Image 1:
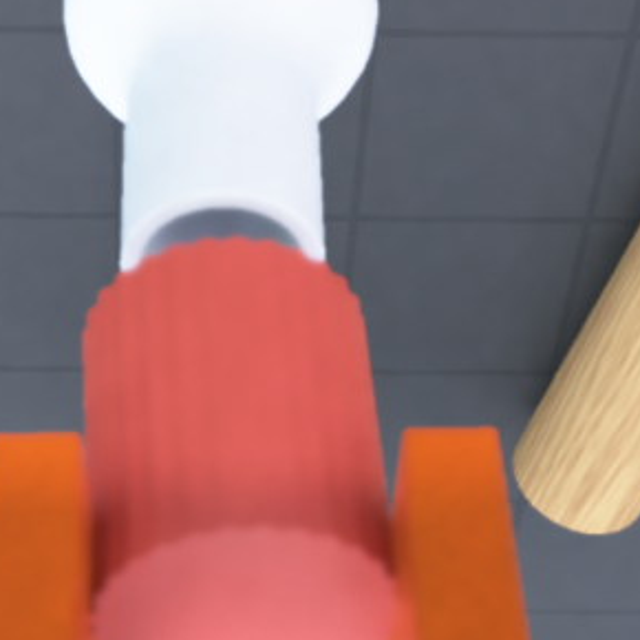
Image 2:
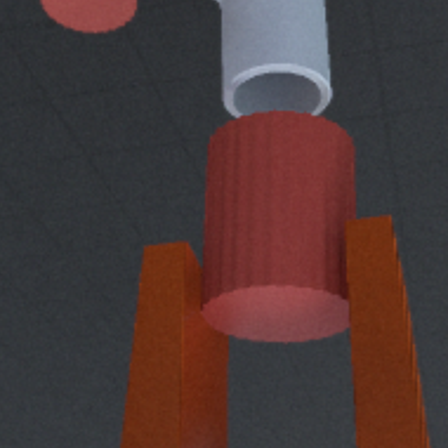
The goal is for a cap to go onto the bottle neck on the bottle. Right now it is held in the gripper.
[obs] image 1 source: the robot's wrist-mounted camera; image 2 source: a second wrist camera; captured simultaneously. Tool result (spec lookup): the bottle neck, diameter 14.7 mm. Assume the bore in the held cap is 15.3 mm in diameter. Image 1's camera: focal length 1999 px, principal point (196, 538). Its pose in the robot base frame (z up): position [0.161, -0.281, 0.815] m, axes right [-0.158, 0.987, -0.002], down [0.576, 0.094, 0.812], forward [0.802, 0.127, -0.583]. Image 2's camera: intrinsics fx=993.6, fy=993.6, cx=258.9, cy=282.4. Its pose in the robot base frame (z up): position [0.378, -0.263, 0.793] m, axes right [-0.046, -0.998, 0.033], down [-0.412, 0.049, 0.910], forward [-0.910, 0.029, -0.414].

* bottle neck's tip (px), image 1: (222, 266)
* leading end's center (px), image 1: (223, 337)
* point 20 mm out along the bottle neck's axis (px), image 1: (224, 488)
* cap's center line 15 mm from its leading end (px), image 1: (236, 509)
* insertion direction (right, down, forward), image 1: [0.00, -0.81, 0.58]
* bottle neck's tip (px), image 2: (277, 98)
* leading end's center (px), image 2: (280, 150)
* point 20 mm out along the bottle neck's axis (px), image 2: (283, 229)
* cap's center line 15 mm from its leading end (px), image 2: (279, 252)
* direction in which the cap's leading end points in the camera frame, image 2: [0.02, -0.92, 0.39]
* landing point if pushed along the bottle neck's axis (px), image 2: (278, 102)
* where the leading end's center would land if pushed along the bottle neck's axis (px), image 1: (222, 257)

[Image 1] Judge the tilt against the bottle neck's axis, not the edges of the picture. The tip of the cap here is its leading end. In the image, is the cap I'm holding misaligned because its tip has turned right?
No

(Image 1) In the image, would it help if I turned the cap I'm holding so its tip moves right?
Yes

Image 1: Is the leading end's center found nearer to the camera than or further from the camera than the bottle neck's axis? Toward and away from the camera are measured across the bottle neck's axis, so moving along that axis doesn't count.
nearer

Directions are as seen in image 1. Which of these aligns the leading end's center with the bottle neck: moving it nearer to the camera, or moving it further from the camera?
further

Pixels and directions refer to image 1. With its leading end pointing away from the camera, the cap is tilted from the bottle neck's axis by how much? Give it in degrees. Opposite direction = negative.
+1

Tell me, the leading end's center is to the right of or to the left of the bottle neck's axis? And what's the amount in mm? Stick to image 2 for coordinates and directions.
0 mm
